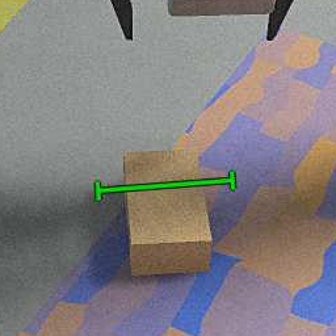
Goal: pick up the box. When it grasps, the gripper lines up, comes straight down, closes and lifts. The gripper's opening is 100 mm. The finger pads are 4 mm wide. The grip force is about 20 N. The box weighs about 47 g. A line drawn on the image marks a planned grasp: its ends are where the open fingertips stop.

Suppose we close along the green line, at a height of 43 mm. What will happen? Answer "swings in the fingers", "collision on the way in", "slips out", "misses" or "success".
misses
